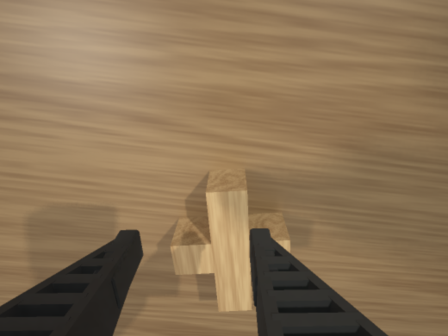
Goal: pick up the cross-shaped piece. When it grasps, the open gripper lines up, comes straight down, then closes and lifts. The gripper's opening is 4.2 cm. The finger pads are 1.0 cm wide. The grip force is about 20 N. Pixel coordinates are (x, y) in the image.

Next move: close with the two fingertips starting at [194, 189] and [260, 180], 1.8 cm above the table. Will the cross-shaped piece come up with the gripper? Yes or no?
Yes
